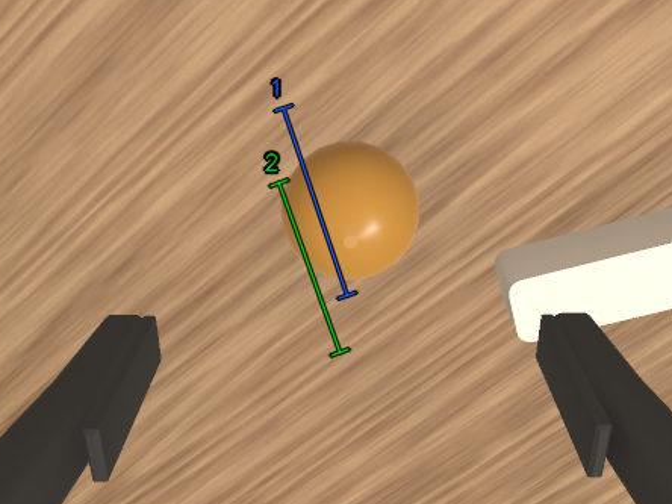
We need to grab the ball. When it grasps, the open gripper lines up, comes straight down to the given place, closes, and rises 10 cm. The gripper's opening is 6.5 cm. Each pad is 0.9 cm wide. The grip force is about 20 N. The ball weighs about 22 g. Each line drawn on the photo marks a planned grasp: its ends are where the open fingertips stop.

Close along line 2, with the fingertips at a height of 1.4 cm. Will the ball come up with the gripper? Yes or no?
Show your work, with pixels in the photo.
Open fingertips: (279, 183) and (339, 352)
Way in: a finger hits the ball at (288, 197).
Answer: No
